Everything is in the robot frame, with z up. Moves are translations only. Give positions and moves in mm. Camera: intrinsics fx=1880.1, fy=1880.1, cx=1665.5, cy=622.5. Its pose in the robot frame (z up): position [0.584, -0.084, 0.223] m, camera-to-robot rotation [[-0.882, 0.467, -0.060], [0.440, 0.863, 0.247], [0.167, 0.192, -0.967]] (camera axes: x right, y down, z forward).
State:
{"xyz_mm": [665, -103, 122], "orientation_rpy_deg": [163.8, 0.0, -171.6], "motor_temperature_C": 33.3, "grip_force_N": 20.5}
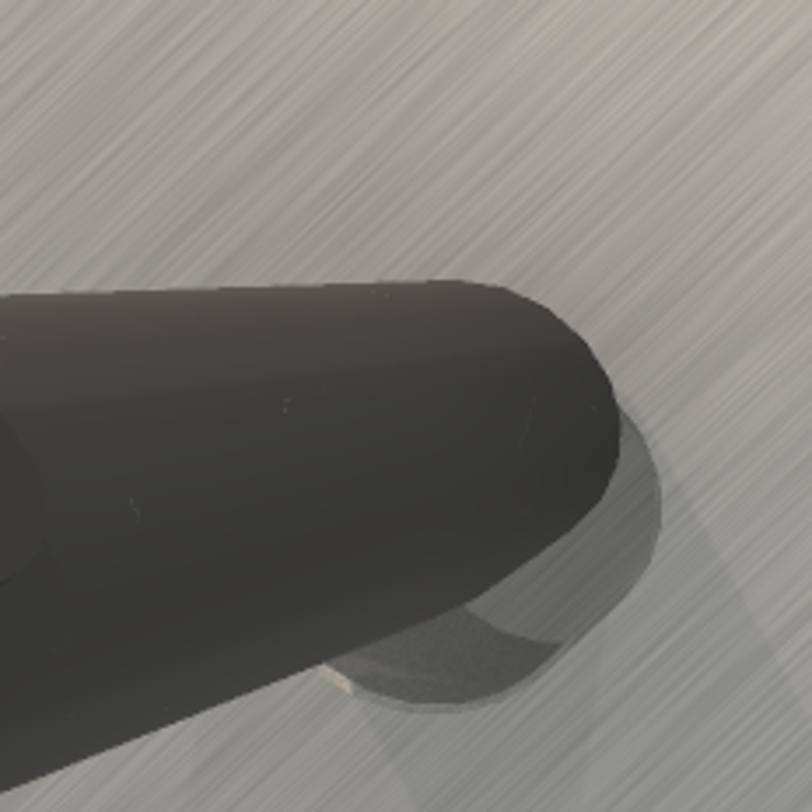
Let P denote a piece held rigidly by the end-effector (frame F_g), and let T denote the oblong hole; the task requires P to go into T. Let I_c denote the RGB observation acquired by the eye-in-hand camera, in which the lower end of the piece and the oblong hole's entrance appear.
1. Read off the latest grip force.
20.5 N
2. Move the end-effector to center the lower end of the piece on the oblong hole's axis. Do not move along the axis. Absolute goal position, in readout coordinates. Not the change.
[668, -96, 122]
